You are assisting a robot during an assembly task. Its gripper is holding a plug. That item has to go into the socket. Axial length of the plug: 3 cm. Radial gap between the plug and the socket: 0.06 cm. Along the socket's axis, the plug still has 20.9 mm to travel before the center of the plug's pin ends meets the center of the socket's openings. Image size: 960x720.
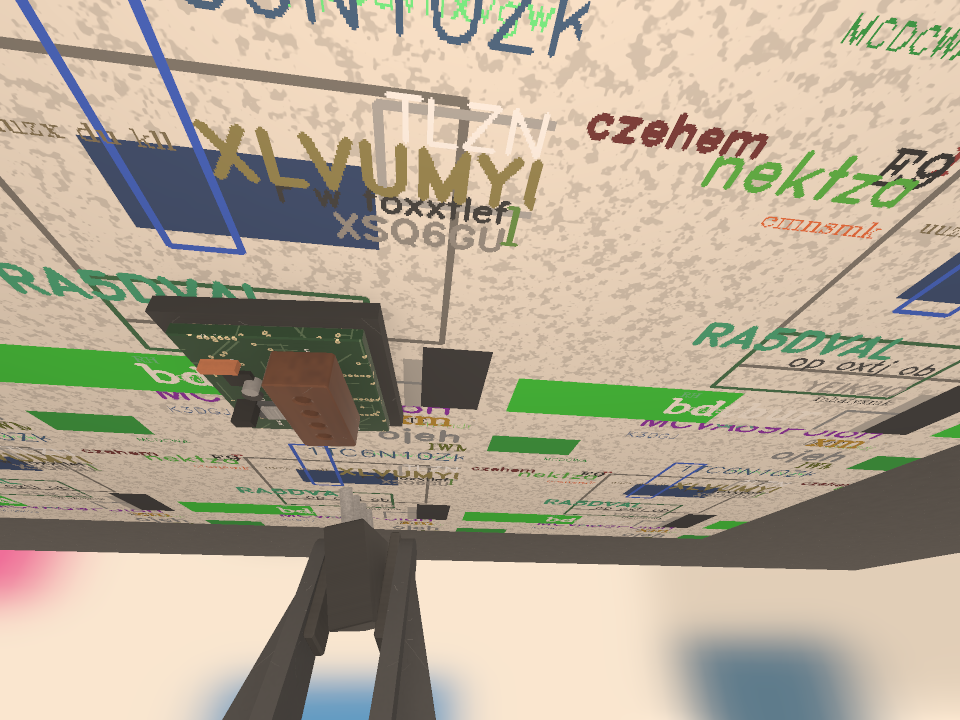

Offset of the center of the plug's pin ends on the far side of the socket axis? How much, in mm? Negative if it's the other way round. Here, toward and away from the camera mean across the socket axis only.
0.7
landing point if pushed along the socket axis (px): (367, 428)

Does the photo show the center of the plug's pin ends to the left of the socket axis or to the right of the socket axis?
right
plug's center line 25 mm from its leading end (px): (365, 603)
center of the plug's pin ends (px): (356, 500)
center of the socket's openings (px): (314, 420)

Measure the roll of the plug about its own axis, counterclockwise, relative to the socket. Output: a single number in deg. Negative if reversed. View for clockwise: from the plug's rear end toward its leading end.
3

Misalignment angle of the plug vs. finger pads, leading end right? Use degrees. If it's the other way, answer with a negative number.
-12
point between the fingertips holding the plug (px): (369, 542)
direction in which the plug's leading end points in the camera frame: [-0.22, -0.84, 0.49]
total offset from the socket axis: 14.8 mm
